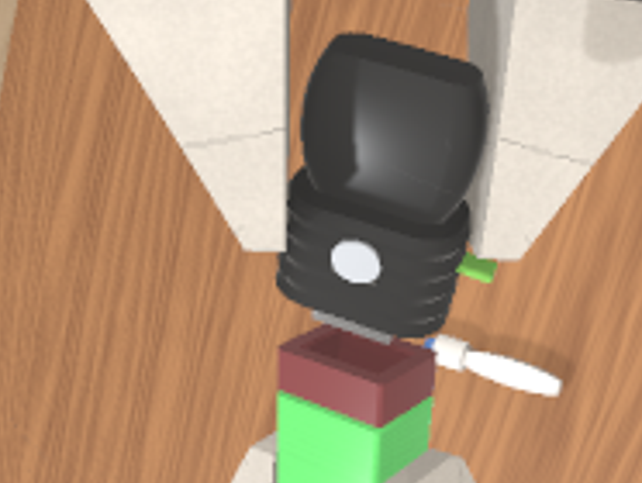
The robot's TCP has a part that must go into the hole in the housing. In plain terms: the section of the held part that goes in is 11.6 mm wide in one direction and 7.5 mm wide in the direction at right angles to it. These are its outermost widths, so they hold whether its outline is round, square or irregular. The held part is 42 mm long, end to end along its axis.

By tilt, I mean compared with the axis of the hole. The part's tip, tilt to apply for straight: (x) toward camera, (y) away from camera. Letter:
x

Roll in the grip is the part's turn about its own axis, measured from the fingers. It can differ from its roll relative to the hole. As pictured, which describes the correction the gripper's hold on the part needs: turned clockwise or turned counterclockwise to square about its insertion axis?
It needs to be turned counterclockwise.

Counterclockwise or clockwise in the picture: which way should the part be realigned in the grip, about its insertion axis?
counterclockwise

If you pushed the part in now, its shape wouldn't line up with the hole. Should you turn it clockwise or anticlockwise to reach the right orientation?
Turn it clockwise.

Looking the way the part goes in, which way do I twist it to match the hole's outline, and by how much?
Clockwise, 18.2°

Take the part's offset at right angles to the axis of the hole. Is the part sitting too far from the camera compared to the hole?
Yes

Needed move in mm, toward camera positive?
3.6 mm

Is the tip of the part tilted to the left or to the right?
The tip is tilted to the left.

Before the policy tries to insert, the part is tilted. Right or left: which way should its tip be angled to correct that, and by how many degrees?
Right, 5.8 degrees
